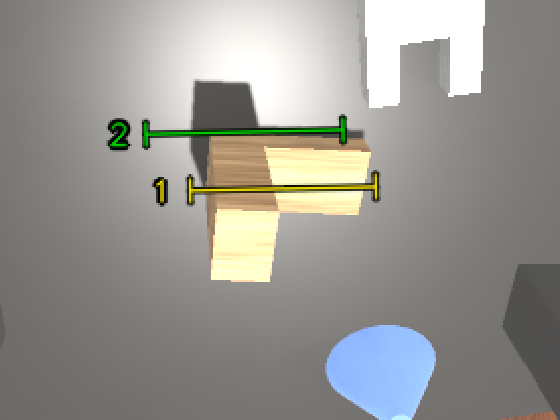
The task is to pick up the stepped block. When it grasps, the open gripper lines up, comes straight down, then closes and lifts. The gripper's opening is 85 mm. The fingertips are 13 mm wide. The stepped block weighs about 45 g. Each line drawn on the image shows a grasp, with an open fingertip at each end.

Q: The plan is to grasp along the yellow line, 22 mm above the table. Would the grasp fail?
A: No.
